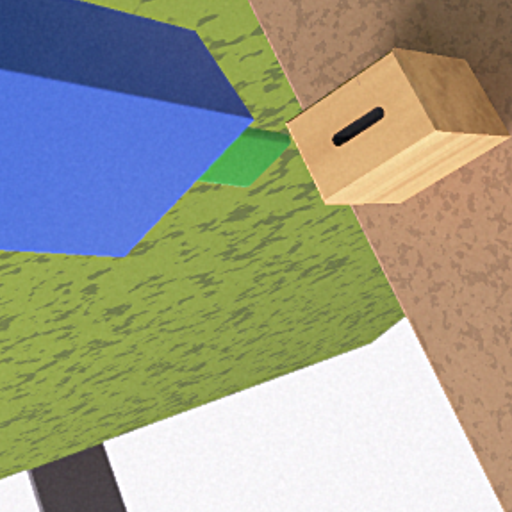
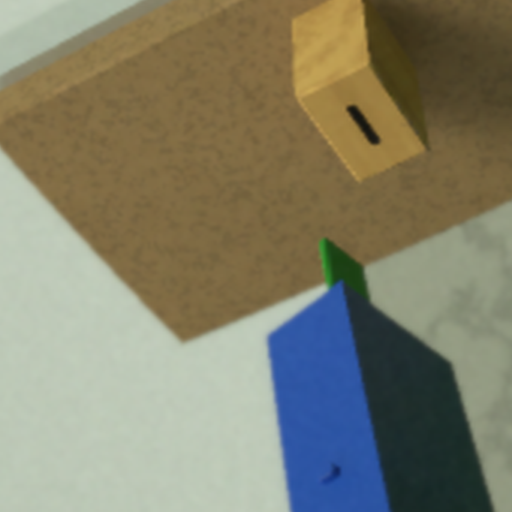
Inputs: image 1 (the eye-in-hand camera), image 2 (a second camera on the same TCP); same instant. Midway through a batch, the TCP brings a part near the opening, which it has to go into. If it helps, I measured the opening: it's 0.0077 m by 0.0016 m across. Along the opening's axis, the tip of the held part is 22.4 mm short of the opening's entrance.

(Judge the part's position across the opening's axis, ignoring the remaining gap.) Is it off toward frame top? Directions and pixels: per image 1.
No

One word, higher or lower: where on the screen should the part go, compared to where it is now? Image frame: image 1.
higher

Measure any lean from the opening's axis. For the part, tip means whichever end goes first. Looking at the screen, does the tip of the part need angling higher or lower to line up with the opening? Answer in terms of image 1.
Higher

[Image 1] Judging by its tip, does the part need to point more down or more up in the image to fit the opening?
up

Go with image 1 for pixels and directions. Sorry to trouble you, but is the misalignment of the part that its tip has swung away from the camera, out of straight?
No

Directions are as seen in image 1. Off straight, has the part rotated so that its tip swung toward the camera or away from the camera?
Toward the camera

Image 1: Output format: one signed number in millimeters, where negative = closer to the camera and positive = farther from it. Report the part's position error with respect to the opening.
-2.5

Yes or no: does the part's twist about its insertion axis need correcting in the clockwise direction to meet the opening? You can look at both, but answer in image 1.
Yes

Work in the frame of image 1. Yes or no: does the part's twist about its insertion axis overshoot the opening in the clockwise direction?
No
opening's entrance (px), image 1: (358, 126)
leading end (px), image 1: (266, 160)
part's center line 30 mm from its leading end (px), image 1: (51, 126)
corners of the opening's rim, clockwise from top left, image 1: (330, 137), (380, 104), (386, 116), (336, 148)
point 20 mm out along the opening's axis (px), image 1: (260, 119)
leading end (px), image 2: (341, 254)
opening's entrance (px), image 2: (363, 125)
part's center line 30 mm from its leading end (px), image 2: (380, 442)
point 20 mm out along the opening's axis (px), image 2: (375, 226)
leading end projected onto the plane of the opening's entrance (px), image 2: (332, 139)
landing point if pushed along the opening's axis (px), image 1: (376, 163)

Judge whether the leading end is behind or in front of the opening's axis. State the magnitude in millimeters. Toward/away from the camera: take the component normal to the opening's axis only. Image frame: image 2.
behind, 2.0 mm
